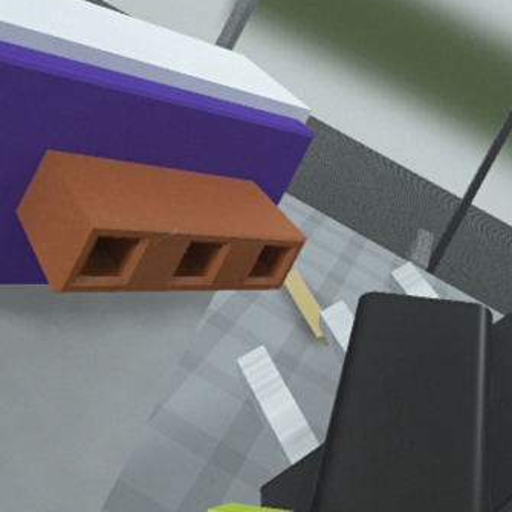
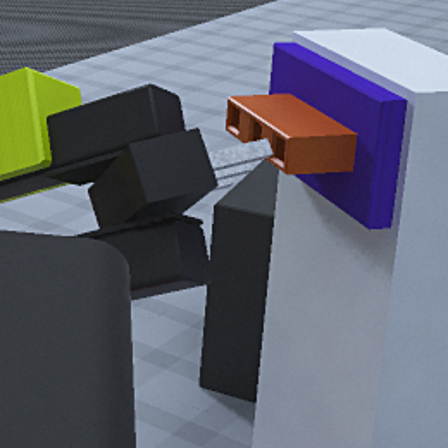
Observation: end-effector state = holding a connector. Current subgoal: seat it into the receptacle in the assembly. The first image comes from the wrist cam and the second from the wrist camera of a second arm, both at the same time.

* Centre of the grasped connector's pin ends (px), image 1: (330, 313)
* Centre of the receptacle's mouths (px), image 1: (201, 263)
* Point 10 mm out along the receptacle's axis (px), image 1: (237, 313)
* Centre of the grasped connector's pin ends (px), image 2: (247, 163)
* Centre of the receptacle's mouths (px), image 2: (254, 133)
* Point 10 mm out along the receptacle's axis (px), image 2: (215, 135)
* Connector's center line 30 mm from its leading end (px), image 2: (123, 193)
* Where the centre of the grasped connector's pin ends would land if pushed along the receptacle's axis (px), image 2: (287, 161)
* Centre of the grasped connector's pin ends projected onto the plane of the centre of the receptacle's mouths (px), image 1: (293, 271)
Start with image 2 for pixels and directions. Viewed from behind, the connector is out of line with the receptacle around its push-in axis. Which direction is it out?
Counterclockwise
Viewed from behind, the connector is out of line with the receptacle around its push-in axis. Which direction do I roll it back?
Clockwise
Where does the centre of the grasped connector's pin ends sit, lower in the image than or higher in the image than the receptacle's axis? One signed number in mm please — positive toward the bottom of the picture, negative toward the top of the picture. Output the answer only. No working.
7
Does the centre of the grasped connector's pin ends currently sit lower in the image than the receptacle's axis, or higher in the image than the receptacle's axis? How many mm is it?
Lower, 7 mm
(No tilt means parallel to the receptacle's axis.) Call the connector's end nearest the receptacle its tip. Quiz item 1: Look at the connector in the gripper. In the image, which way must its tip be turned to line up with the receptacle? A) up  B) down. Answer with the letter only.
B
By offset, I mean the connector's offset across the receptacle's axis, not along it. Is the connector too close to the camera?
Yes.
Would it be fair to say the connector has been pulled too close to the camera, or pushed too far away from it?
pulled
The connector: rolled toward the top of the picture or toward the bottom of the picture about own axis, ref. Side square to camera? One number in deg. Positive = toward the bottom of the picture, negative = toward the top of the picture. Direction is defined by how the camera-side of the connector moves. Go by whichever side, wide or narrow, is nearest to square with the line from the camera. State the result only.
-10.5
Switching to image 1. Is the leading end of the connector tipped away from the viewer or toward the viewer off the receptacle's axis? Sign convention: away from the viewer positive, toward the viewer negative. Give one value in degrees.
-7.5
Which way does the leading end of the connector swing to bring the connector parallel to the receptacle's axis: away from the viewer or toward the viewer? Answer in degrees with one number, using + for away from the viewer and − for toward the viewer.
7.5
